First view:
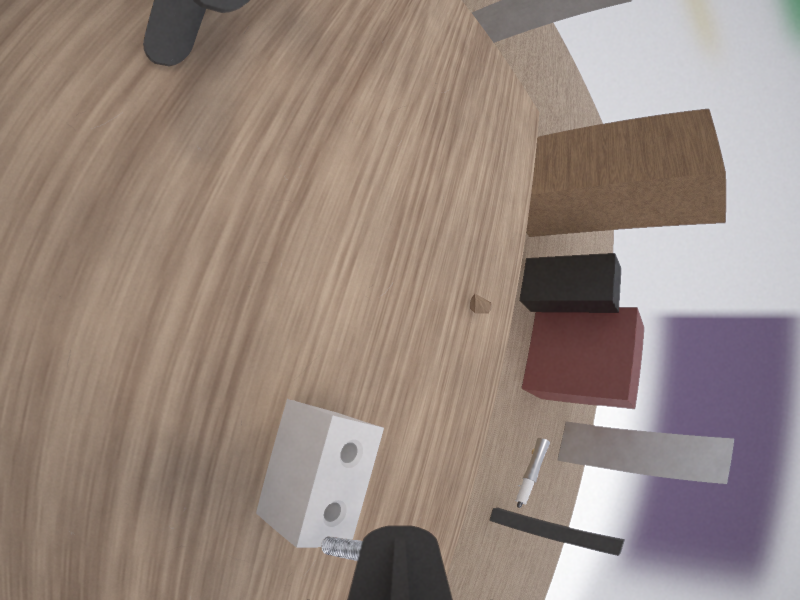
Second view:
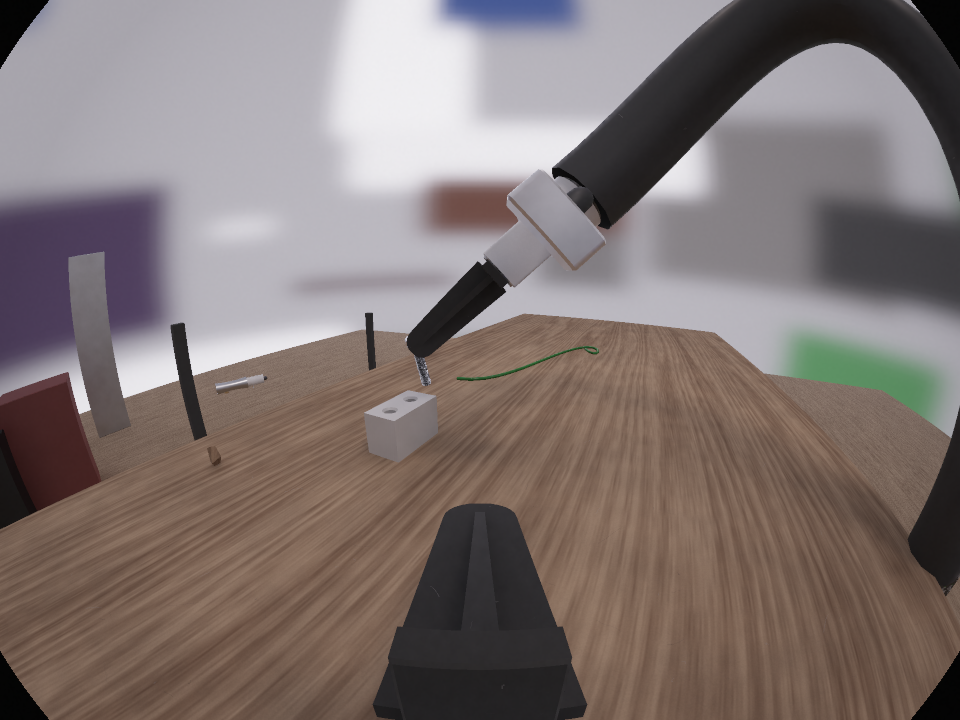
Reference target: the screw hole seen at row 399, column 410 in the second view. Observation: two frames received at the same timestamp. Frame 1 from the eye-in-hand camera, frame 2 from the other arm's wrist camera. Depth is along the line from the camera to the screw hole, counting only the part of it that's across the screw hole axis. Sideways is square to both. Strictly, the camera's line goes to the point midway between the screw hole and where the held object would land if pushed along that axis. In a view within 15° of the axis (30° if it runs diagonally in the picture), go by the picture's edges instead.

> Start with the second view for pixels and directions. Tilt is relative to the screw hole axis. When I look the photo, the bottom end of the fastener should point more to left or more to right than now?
left
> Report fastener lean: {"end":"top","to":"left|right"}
{"end":"top","to":"left"}
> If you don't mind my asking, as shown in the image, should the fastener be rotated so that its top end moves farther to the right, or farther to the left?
Its top end should move 11° farther to the right.
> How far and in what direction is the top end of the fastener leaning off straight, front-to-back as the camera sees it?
15° toward the camera
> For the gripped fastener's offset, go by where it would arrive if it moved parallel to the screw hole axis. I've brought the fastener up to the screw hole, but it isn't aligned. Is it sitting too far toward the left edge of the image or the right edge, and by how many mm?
The right edge, 14.2 mm
